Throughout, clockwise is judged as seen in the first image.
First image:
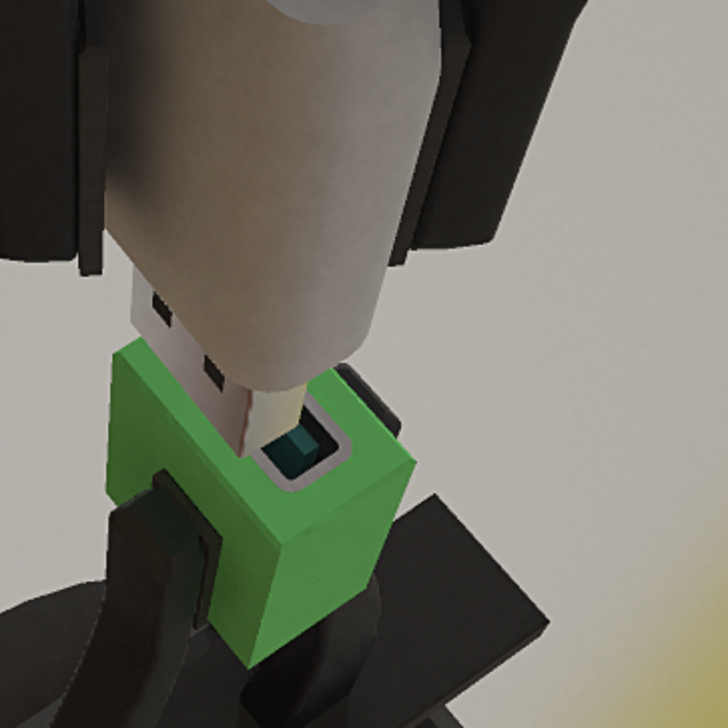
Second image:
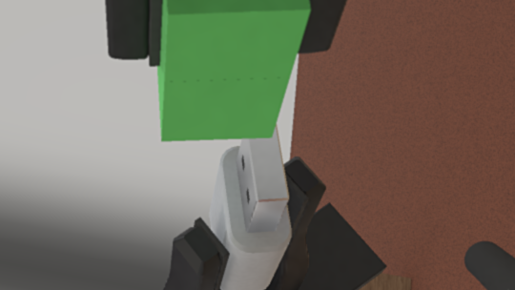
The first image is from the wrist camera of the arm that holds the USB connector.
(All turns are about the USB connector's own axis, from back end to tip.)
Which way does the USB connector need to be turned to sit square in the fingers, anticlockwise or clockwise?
clockwise
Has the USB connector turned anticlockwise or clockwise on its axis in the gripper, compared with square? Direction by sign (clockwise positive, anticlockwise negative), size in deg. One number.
-31
